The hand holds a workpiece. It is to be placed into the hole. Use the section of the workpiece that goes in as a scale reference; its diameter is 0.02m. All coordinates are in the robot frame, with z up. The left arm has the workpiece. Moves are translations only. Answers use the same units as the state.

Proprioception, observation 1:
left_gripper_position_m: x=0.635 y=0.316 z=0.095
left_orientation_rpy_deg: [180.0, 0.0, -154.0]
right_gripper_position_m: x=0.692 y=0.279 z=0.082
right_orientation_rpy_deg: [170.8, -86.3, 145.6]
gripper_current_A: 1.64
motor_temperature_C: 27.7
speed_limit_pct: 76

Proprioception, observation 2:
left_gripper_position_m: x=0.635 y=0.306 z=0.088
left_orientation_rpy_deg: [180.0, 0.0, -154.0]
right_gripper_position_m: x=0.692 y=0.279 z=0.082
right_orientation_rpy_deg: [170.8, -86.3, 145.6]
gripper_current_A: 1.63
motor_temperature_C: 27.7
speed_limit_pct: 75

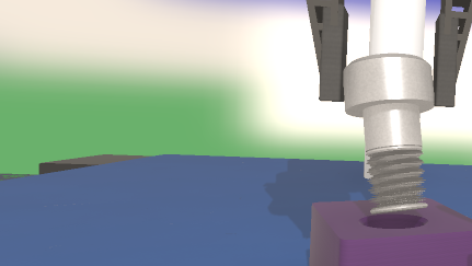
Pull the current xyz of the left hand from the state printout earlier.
x=0.635 y=0.306 z=0.088
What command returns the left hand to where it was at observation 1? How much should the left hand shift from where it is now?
x=0.000 y=0.010 z=0.007
